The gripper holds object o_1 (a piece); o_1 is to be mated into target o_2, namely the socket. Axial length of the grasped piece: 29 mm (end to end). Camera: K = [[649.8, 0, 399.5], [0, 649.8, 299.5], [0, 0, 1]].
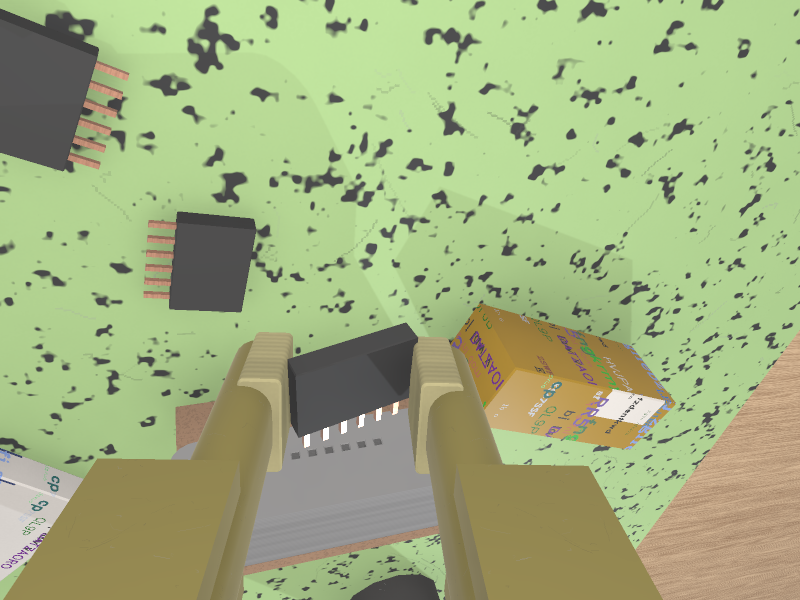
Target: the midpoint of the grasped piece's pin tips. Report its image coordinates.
[351, 427]
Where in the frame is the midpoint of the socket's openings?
[337, 448]
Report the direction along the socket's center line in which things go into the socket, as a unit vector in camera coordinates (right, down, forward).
[-0.09, 0.77, 0.63]
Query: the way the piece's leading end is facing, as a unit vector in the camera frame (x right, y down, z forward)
[-0.07, 0.77, 0.64]
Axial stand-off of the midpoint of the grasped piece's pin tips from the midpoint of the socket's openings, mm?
26.3 mm
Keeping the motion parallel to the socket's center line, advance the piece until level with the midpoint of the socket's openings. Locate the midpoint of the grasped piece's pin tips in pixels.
[347, 486]
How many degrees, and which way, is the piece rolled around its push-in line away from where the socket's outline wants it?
13° counterclockwise.
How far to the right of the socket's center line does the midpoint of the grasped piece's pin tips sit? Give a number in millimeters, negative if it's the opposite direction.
3.6
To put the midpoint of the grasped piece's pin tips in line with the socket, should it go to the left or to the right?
left
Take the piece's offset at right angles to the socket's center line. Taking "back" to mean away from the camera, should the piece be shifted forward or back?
back
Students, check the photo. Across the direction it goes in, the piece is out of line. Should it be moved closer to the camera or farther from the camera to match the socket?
Farther
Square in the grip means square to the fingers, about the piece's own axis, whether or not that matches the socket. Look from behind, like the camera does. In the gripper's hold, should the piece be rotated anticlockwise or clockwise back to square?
It should be rotated clockwise by 27 degrees.
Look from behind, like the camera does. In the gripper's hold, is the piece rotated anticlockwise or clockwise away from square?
It's rotated anticlockwise by 27 degrees.
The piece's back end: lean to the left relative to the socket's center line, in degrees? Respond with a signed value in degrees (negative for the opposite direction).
1
